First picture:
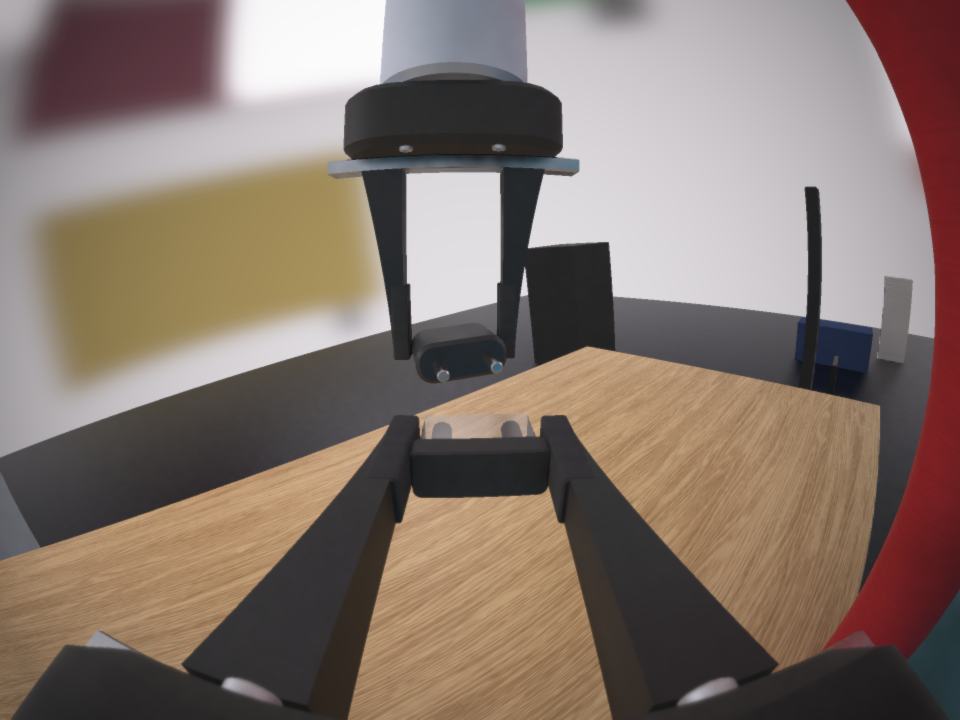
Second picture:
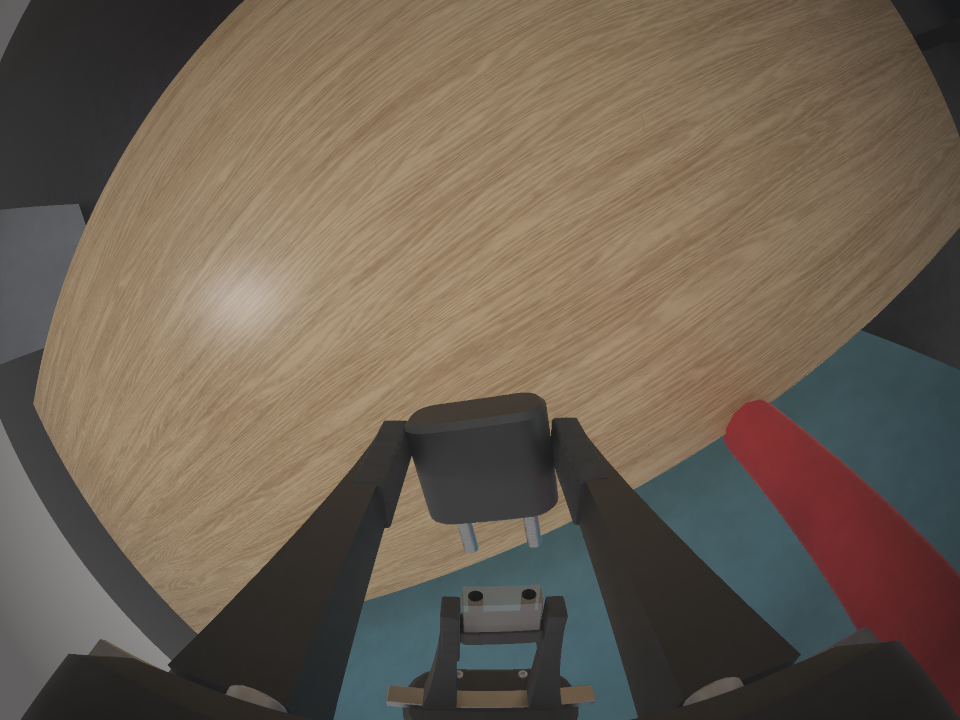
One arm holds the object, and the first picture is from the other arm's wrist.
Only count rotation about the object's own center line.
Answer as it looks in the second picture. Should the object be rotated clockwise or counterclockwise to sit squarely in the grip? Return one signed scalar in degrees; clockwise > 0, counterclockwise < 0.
-6
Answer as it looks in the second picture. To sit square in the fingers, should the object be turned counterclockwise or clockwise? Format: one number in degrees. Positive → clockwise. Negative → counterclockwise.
-6
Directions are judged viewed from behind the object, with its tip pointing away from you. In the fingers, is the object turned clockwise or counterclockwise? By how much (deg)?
Clockwise, 6 degrees
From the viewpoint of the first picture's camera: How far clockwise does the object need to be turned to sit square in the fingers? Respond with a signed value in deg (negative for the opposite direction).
6
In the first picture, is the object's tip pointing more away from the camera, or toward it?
Toward
